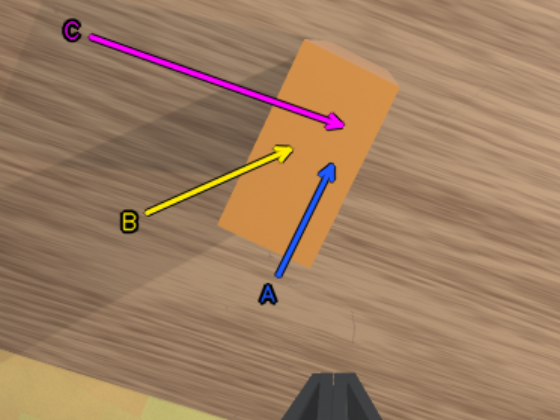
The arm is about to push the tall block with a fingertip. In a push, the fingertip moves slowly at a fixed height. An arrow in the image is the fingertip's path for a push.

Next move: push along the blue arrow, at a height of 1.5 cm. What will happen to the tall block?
It slides, and turns counterclockwise by about 10° (seen from above).

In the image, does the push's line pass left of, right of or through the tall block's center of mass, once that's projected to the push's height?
Right of it

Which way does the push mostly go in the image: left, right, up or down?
up
